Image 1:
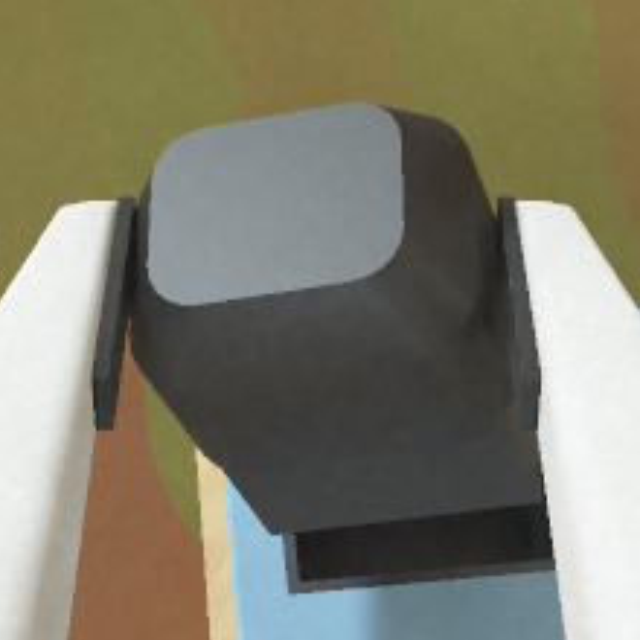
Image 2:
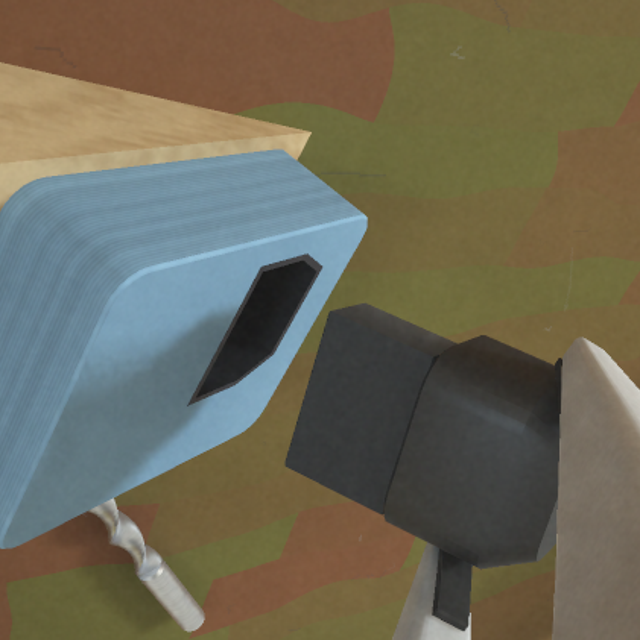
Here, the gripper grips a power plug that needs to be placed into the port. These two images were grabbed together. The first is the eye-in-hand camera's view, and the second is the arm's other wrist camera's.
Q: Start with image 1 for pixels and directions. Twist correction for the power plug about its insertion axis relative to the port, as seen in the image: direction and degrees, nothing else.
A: counterclockwise 5.7°

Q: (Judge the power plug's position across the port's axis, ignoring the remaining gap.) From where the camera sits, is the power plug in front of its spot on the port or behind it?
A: in front

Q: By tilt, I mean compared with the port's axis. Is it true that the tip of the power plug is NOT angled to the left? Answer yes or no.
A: yes

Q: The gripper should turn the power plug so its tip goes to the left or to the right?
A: So the tip goes to the left.

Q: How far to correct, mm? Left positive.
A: -1.7 mm

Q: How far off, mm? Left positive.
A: 1.7 mm

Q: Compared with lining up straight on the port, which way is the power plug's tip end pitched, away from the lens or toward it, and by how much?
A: Away from the lens, 3.0°

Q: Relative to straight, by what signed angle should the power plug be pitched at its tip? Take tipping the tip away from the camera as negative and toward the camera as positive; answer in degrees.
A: +3.0°
